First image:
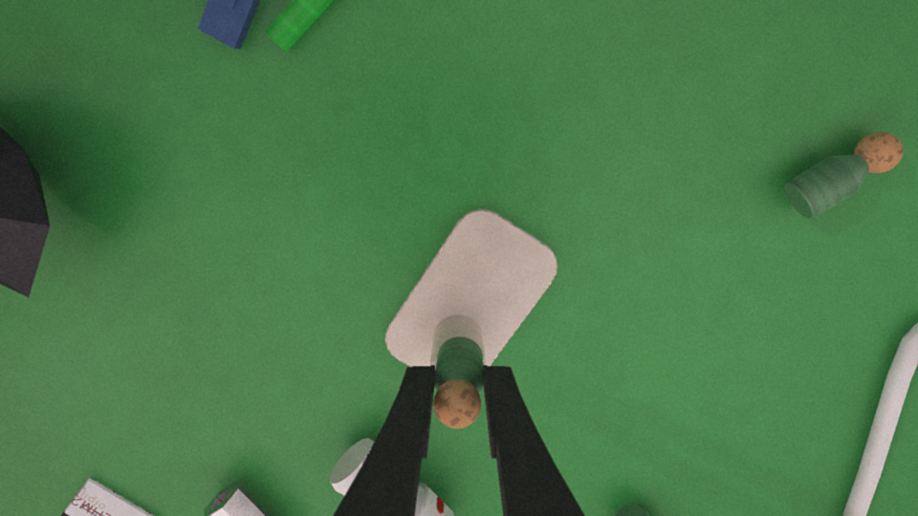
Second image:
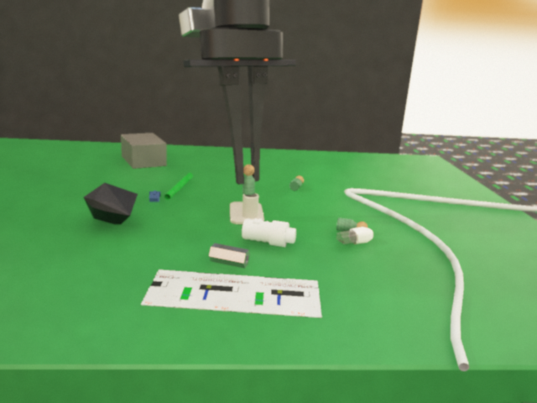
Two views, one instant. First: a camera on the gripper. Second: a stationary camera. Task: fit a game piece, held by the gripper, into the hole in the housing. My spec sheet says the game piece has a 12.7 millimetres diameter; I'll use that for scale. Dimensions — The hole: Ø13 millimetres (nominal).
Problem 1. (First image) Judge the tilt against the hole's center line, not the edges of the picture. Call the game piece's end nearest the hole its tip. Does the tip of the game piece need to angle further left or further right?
Further left

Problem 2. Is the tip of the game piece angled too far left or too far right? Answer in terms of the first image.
Too far right

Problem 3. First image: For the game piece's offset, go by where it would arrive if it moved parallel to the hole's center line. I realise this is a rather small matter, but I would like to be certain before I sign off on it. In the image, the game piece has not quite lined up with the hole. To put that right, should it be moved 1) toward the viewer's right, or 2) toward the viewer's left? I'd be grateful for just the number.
2

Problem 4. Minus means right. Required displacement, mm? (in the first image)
1 mm

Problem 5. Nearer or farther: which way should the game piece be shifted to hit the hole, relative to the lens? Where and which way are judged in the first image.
Farther

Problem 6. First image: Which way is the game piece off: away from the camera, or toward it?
toward
